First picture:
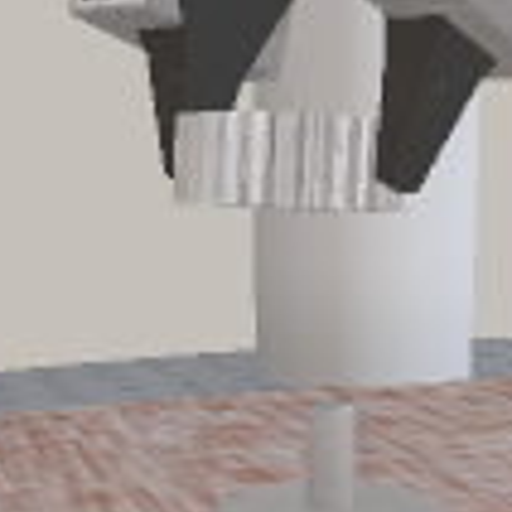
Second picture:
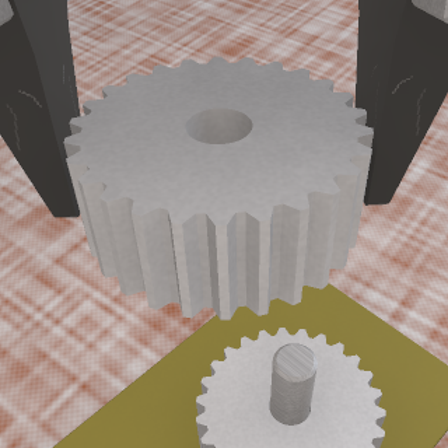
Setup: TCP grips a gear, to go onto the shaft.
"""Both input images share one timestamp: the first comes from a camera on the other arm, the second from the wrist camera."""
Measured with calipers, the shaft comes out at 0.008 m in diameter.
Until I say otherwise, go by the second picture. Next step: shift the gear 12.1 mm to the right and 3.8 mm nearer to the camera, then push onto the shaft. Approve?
No. Swing the gear's rear end 4.5° nearer to the camera, pivoting on its leading end. Then make that move, and slide it straight on.
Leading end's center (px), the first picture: (287, 207)
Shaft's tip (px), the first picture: (331, 403)
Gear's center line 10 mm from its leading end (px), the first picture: (290, 148)
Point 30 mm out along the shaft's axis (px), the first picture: (333, 219)
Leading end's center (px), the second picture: (223, 217)
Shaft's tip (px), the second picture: (295, 360)
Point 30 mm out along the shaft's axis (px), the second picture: (308, 246)
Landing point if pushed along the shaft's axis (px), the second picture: (228, 339)
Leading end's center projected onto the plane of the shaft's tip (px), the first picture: (287, 392)

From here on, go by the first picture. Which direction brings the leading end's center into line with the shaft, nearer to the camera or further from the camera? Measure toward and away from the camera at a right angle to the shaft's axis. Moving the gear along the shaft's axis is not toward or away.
Nearer

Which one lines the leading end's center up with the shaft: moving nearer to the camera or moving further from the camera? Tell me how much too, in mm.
Nearer, 10.4 mm

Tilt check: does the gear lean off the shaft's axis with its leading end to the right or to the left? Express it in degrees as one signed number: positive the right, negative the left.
-2.5

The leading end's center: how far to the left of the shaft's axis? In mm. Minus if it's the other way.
+7.3

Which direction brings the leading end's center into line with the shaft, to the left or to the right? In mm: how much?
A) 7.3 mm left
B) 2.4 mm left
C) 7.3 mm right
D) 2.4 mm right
C
